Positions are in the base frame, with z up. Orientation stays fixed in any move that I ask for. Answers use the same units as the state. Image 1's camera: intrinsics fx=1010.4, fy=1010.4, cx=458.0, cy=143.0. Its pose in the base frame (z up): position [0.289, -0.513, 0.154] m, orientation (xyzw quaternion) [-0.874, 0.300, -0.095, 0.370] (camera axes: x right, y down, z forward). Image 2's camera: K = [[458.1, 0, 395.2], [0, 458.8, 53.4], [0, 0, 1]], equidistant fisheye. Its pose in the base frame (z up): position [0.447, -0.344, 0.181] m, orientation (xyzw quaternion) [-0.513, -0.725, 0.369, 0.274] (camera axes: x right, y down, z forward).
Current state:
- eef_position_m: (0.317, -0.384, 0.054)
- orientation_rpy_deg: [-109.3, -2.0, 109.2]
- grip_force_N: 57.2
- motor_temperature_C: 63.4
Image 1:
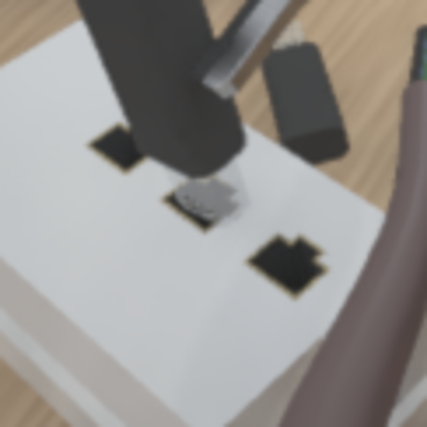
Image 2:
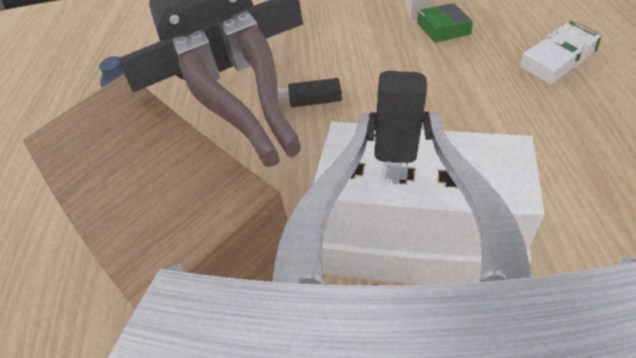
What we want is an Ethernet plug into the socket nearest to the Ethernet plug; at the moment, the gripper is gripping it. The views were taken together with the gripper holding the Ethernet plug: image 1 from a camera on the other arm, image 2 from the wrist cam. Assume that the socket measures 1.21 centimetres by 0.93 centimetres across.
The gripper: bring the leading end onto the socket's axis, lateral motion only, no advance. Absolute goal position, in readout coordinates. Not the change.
(0.315, -0.381, 0.054)
